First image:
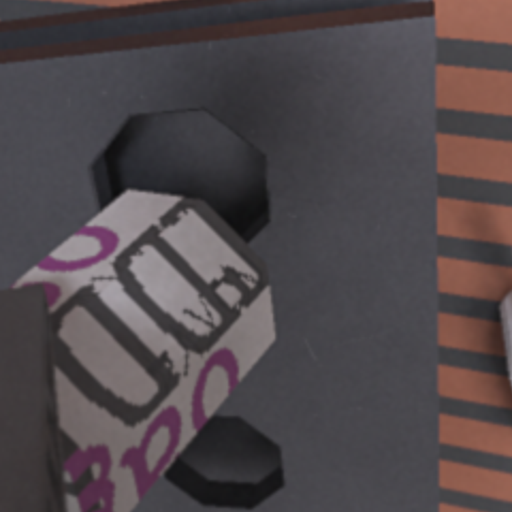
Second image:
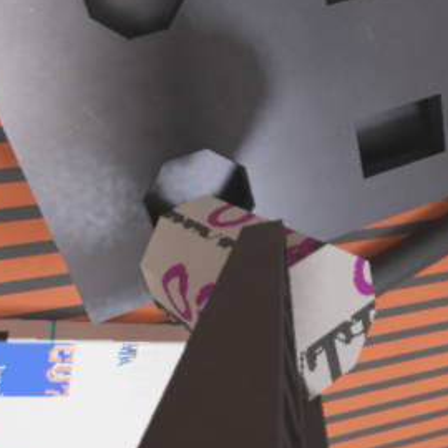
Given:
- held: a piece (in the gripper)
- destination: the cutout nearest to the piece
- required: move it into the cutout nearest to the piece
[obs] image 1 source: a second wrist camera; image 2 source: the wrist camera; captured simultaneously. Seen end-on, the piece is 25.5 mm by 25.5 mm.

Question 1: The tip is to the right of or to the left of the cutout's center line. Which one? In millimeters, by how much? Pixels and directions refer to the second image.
left, 5.3 mm
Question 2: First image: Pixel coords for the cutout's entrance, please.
(179, 195)
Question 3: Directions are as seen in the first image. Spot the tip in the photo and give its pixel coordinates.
(179, 284)
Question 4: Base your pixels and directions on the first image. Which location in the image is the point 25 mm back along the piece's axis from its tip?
(62, 399)
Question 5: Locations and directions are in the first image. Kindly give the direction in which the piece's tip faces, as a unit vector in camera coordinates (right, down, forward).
[0.61, -0.51, 0.61]
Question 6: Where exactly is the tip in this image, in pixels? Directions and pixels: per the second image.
(200, 257)
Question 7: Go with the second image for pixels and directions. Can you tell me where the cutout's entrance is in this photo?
(200, 203)
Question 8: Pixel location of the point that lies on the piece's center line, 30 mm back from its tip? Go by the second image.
(287, 306)
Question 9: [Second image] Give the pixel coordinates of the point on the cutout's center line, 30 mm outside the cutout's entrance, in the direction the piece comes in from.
(227, 255)
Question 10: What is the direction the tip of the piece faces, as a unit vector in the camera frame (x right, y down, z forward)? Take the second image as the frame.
[-0.61, -0.23, 0.76]
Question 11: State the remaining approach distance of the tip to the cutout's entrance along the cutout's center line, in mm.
26.2 mm
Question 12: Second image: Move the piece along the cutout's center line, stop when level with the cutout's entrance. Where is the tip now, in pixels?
(181, 211)
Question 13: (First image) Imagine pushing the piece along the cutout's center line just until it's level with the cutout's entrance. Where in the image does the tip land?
(213, 191)
